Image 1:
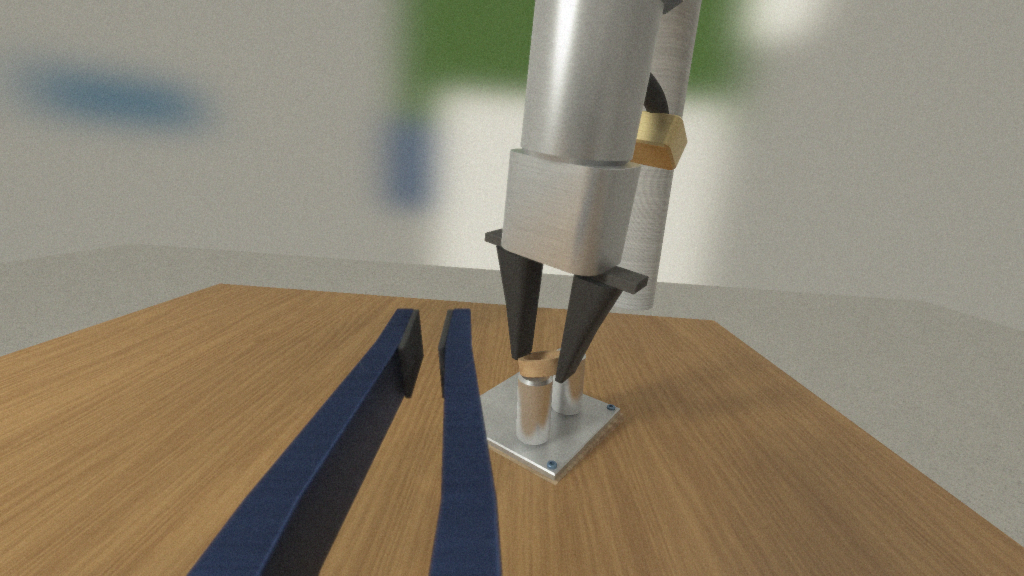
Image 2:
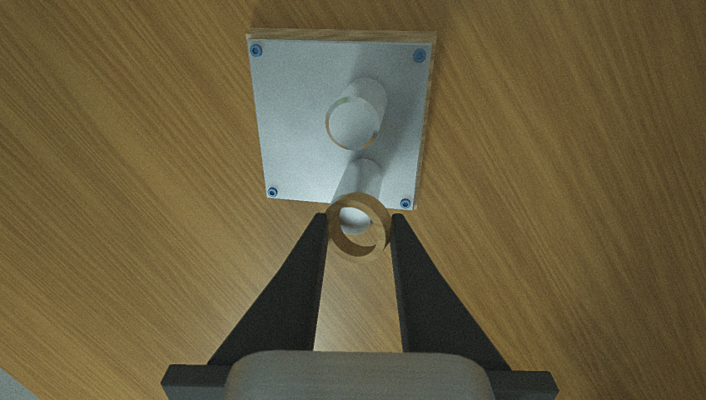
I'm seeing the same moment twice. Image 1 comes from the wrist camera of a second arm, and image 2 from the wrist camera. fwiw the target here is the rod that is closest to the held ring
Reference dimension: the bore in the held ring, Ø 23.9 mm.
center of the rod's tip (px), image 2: (350, 217)
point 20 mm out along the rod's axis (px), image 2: (343, 241)
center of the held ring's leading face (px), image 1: (543, 371)
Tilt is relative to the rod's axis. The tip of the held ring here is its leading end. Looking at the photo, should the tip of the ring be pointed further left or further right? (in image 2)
It should be pointed further left.
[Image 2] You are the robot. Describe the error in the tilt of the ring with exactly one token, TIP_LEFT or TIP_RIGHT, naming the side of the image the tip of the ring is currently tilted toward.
TIP_RIGHT
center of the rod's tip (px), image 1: (535, 374)
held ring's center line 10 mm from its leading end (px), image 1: (541, 355)
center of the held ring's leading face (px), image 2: (361, 223)
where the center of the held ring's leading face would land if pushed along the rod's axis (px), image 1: (543, 377)
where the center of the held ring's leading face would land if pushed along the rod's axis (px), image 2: (363, 218)
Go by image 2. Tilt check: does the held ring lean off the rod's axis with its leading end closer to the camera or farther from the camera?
farther
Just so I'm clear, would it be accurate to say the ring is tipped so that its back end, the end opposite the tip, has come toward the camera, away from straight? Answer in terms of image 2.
Yes
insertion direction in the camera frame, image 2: [0.16, -0.48, 0.86]
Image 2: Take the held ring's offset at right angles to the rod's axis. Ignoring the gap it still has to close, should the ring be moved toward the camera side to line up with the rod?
No
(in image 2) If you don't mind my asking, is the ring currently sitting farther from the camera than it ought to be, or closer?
closer
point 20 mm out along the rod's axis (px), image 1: (536, 347)
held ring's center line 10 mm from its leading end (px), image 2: (352, 232)
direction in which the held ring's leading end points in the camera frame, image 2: [0.43, -0.34, 0.84]
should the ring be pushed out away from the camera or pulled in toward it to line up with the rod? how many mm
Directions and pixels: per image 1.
pushed out away from the camera, 3.2 mm
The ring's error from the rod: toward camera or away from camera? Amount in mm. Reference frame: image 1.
Toward camera, 3.2 mm.
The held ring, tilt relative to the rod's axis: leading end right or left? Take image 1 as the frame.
right
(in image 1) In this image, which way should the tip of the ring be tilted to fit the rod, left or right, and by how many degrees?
Left, 10 degrees
